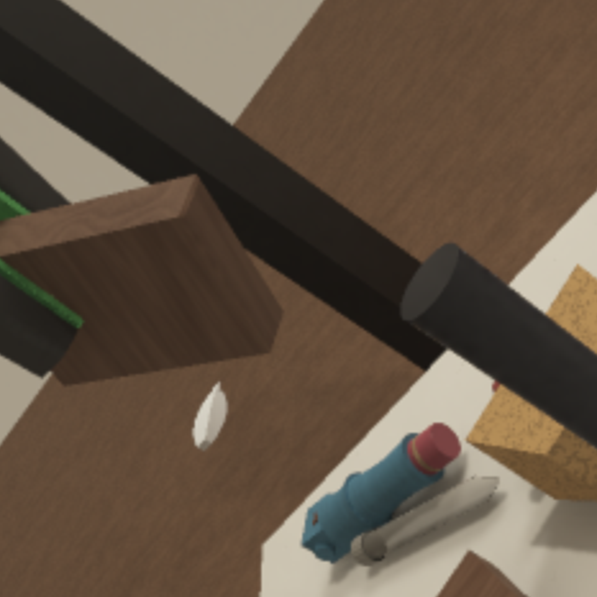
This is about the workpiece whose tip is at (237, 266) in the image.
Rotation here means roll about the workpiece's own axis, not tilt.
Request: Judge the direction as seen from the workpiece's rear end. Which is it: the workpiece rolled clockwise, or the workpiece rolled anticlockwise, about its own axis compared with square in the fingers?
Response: Clockwise
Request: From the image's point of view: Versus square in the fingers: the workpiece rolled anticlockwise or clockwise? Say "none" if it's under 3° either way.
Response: Anticlockwise
